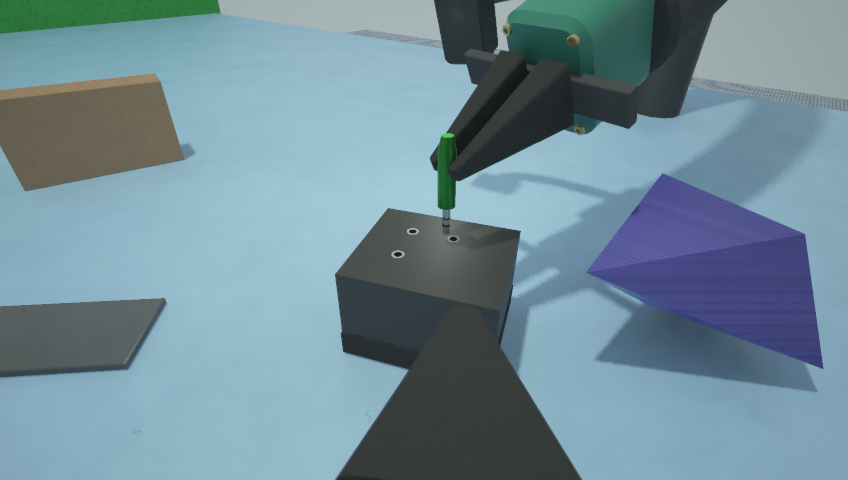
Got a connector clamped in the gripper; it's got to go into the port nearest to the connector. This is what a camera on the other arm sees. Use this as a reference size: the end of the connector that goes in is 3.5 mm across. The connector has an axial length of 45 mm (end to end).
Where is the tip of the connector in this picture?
(446, 233)
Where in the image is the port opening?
(453, 238)
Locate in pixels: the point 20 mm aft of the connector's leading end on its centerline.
(446, 193)
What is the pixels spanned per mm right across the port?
2.2
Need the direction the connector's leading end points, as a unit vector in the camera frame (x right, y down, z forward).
[0.01, 0.84, 0.54]
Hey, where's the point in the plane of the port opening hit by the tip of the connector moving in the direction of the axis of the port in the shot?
(445, 242)
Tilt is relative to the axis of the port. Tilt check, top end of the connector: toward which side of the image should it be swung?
Right
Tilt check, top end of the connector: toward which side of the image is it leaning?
Left
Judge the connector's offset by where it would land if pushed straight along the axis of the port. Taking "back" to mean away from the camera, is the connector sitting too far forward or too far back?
too far forward
